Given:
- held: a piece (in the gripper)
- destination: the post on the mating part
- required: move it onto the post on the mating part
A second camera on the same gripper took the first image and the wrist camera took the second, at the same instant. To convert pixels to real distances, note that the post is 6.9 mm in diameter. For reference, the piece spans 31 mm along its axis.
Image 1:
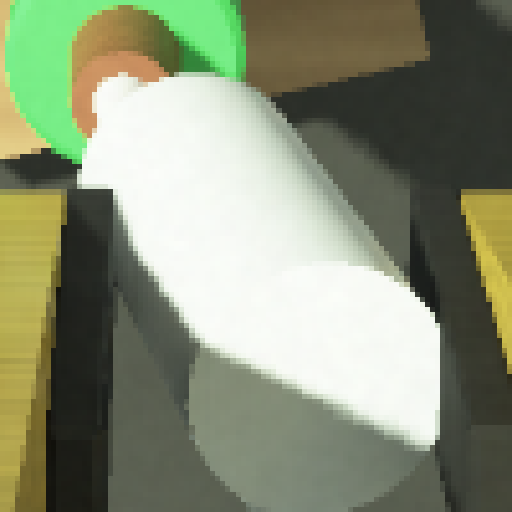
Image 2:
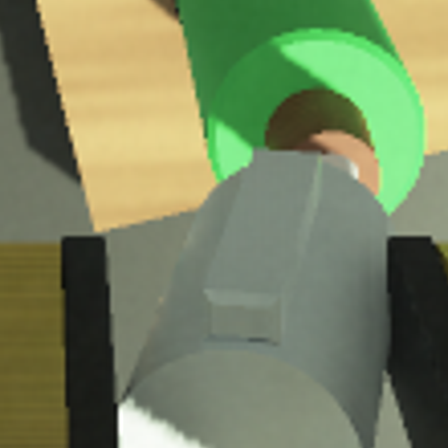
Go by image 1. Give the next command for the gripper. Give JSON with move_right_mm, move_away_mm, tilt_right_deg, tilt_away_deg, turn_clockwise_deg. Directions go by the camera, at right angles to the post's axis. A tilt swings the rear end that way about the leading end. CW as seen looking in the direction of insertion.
{"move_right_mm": -3.7, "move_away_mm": 0.0, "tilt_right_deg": -11, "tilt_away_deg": 0, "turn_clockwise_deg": 0}
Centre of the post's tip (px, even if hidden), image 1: (122, 134)
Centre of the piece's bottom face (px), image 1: (190, 180)
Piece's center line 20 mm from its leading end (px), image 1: (269, 309)
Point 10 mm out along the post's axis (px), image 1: (121, 191)
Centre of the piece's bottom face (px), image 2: (294, 257)
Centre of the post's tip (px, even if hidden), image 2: (342, 210)
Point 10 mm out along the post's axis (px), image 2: (361, 265)
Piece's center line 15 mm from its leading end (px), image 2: (268, 352)
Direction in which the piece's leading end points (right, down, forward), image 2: [0.18, -0.16, 0.97]
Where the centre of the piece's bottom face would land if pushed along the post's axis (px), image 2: (281, 210)
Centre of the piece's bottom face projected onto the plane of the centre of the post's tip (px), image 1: (188, 133)
